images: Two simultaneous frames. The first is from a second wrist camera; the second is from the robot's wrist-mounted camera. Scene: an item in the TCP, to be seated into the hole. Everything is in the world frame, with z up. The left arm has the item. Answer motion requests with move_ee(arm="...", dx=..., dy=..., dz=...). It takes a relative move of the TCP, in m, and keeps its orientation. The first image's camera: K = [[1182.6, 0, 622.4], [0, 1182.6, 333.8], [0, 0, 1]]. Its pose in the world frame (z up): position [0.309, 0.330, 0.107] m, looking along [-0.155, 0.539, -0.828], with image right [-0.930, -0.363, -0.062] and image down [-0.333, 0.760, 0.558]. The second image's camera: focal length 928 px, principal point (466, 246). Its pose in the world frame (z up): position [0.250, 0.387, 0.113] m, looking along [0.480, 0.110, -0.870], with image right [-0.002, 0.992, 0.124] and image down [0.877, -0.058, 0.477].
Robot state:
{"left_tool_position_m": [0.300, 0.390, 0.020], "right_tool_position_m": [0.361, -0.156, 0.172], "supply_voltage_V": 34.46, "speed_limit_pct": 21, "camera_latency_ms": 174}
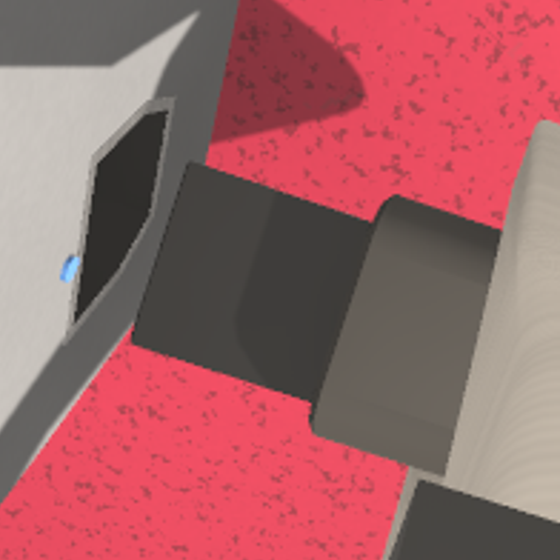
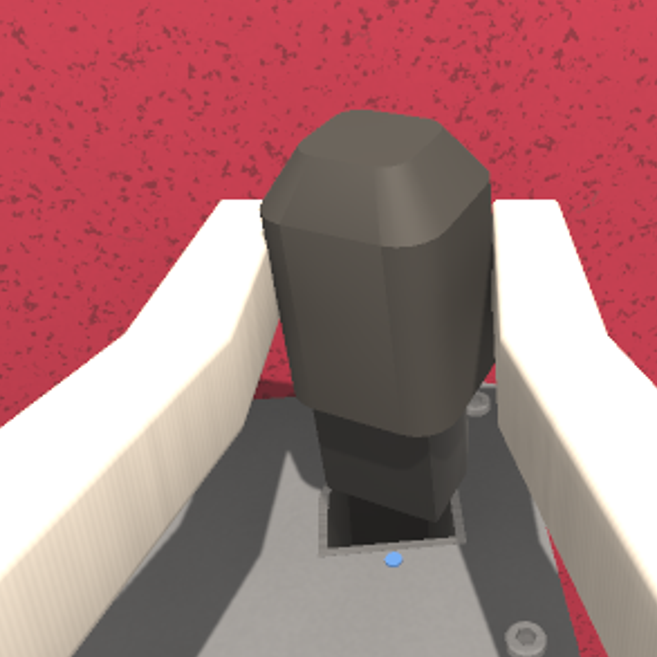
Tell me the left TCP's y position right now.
0.390
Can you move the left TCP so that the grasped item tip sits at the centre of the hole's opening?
move_ee(arm="left", dx=0.005, dy=-0.003, dz=0.000)
